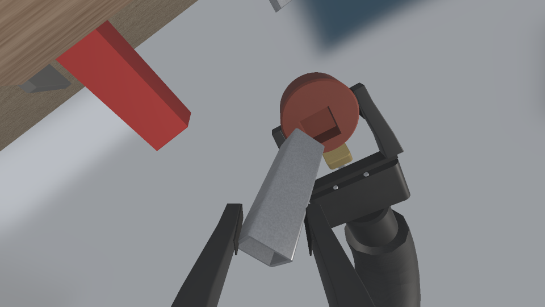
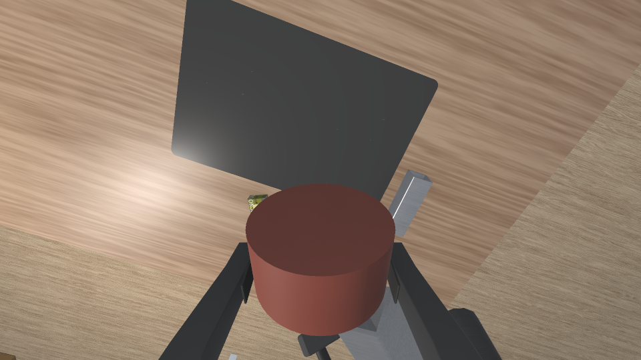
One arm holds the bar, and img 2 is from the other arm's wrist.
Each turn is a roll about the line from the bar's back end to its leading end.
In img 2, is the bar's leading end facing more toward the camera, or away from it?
Toward
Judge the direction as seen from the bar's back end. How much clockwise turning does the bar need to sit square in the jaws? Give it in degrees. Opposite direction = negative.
-27
